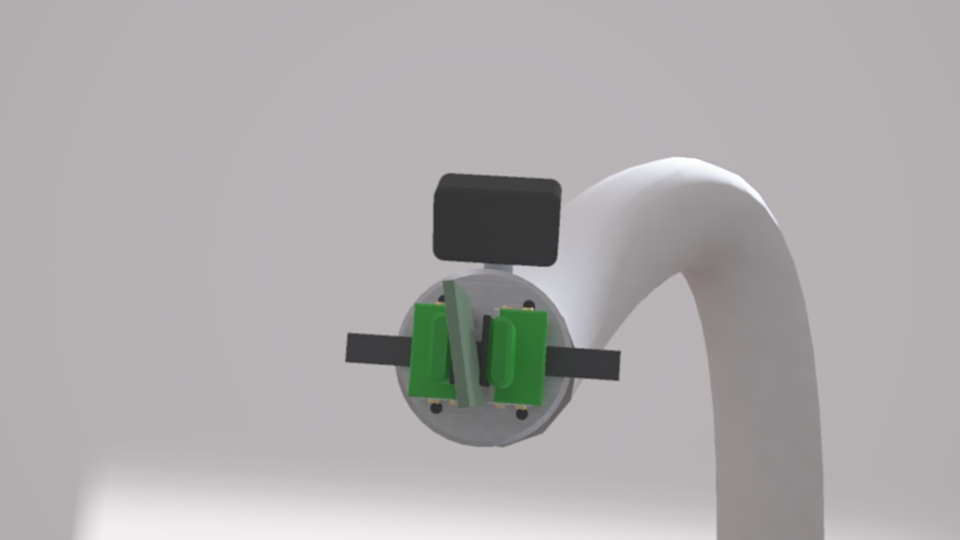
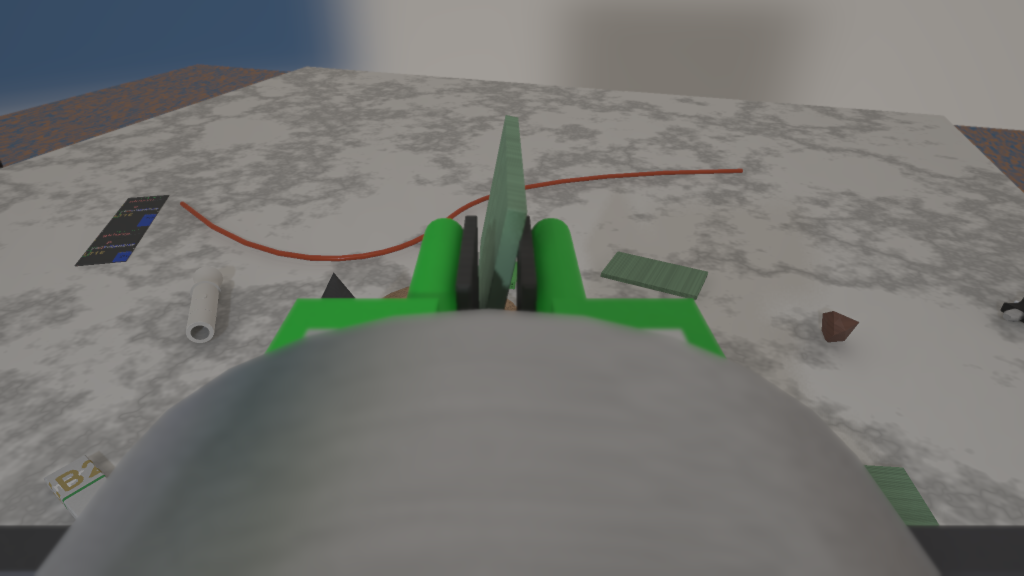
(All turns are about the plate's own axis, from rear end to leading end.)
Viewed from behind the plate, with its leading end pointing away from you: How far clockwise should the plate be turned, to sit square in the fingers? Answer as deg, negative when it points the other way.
-11
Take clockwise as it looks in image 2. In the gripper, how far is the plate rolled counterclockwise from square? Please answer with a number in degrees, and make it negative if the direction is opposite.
-11
